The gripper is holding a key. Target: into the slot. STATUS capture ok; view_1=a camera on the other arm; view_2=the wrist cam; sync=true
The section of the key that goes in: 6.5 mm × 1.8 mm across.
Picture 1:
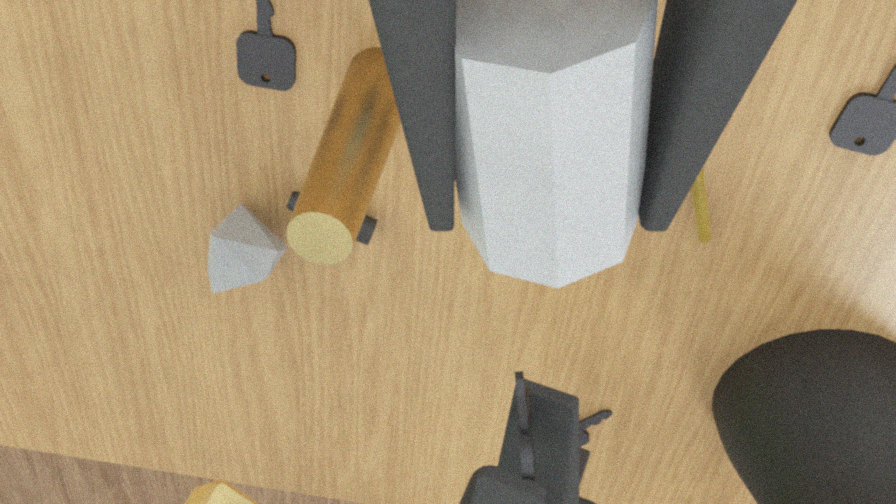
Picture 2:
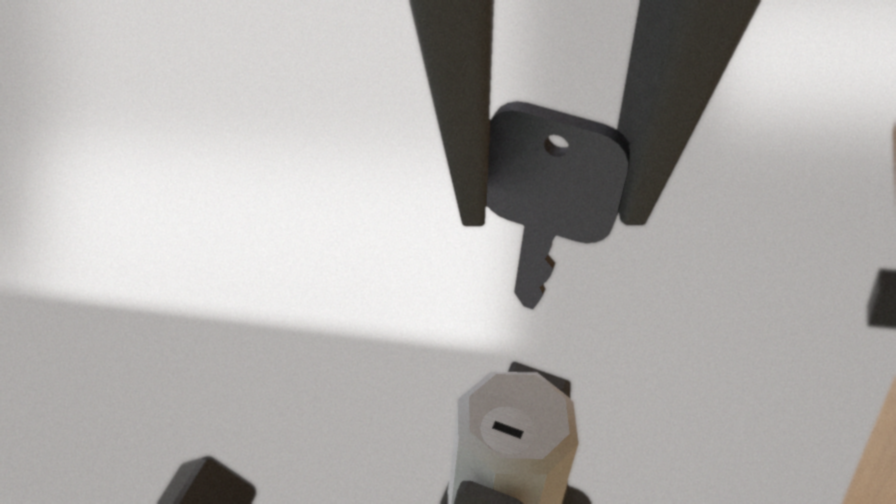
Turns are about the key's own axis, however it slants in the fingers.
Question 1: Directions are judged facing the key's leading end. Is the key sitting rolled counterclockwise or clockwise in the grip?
Counterclockwise

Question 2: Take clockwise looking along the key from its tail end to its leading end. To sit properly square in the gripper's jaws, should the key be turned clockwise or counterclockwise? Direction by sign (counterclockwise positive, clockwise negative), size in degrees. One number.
+22

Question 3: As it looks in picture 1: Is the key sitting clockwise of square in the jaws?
No
